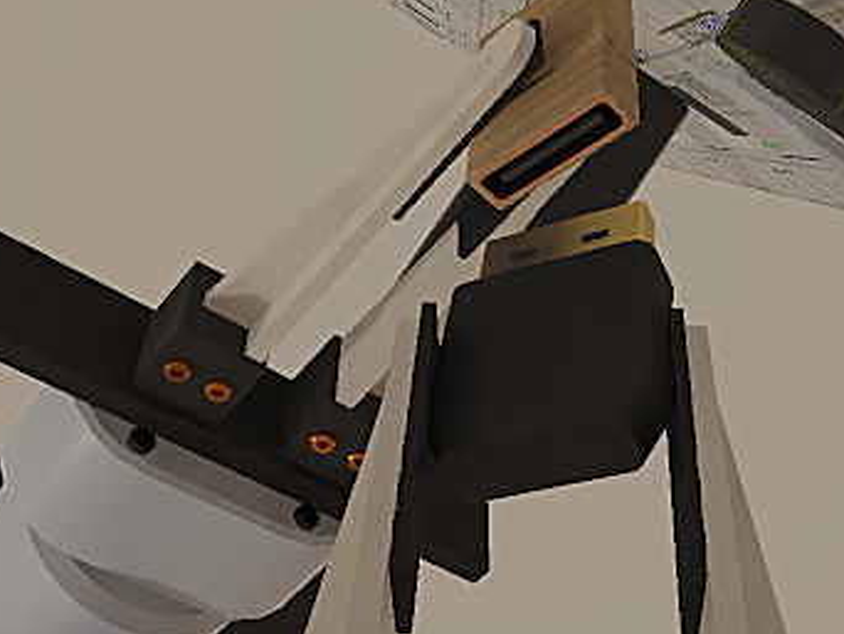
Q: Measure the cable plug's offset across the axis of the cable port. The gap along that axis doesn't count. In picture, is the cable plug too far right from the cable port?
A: Yes
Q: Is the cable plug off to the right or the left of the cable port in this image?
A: The right
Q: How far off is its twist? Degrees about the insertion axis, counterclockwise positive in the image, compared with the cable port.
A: -17
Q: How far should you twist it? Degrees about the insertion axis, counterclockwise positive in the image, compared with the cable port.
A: +17
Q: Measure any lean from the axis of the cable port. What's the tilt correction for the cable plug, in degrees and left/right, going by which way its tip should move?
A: 5° left
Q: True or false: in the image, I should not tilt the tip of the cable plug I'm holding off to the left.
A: False
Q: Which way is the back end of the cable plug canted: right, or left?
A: It's canted left.
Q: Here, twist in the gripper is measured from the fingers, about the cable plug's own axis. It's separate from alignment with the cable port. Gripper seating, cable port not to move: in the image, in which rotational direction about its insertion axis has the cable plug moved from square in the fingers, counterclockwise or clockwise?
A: Counterclockwise
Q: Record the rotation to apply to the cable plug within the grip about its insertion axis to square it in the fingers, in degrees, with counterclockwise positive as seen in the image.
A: -23°
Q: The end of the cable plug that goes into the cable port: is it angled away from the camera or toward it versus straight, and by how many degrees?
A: Away from the camera, 3°
